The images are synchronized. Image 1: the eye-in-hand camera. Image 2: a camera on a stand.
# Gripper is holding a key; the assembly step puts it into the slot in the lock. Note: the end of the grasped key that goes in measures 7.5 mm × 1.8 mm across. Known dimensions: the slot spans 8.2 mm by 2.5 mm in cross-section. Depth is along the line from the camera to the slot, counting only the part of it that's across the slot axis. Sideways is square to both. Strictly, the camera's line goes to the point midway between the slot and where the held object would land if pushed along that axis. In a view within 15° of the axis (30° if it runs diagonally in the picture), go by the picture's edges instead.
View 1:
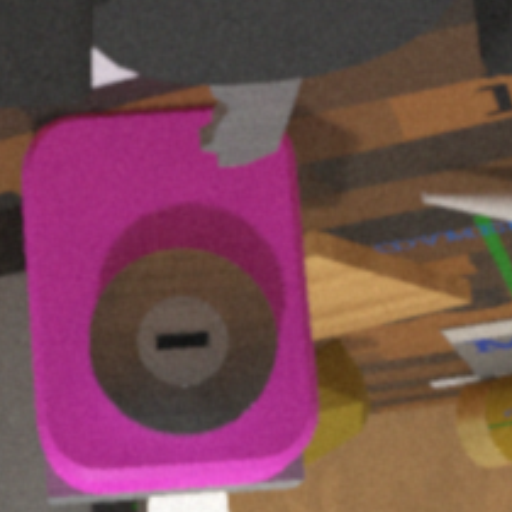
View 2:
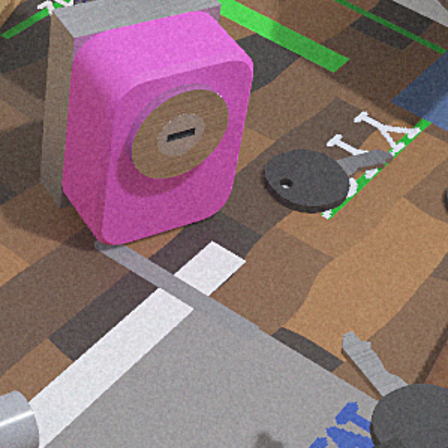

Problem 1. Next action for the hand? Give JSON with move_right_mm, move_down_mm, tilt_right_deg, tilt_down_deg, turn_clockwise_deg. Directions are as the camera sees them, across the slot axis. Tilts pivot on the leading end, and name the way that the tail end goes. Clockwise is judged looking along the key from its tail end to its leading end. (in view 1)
{"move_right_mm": 0.2, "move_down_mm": -0.2, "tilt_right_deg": 1, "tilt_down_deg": 0, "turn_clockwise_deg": 0}
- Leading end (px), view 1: (230, 156)
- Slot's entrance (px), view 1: (182, 340)
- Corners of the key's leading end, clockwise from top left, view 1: (216, 147), (241, 145), (243, 165), (218, 167)
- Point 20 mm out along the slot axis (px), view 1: (191, 307)
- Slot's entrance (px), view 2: (180, 134)
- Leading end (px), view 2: (347, 335)
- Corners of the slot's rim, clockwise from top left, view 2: (167, 134), (195, 127), (194, 134), (166, 142)
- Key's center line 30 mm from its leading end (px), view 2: (429, 433)
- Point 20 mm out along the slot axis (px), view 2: (221, 183)
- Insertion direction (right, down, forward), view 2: [-0.52, -0.59, 0.62]
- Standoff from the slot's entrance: 7.4 cm
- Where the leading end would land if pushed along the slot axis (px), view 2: (181, 134)
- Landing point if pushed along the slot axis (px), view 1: (181, 341)
